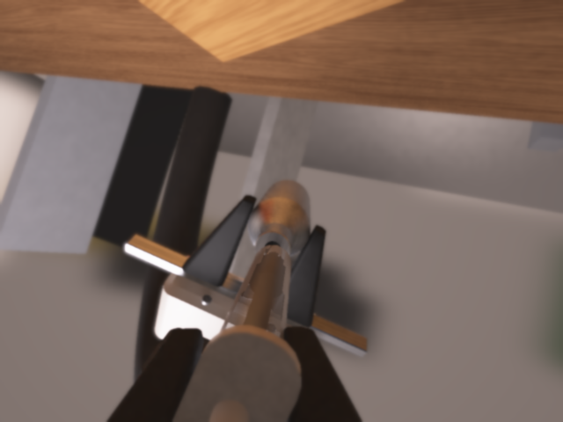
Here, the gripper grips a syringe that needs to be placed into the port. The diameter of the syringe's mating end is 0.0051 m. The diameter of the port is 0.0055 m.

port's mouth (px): [272, 248]
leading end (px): [275, 251]
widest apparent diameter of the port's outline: 17 px
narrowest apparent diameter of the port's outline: 16 px
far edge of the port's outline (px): [270, 256]
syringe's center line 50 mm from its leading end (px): [252, 336]
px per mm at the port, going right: 3.0
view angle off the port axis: 21°
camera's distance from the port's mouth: 10.6 cm
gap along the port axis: 2.6 mm
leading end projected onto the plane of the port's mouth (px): [276, 248]

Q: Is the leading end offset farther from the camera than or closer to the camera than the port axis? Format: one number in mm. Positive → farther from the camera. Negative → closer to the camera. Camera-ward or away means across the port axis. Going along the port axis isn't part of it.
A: -0.6

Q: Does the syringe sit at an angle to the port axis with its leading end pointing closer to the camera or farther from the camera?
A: farther
